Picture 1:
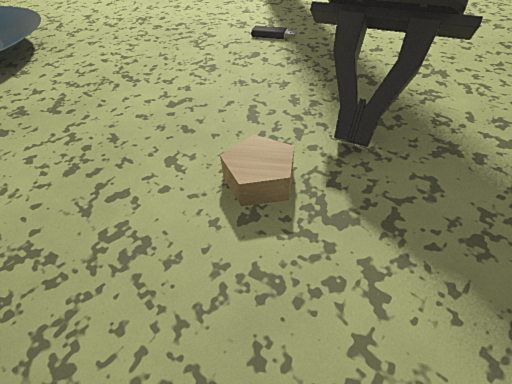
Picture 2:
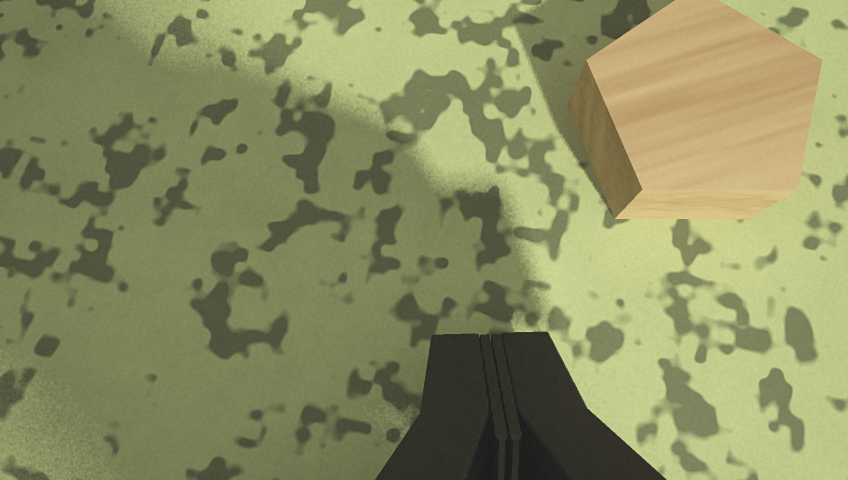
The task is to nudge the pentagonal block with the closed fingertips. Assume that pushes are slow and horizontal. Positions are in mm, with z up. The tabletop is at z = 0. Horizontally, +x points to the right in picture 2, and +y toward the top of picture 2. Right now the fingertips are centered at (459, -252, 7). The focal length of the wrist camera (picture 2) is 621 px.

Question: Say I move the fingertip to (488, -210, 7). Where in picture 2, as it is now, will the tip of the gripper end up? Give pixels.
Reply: (630, 157)

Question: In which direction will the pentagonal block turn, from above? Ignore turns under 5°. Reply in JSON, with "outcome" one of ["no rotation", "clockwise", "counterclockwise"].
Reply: {"outcome": "no rotation"}
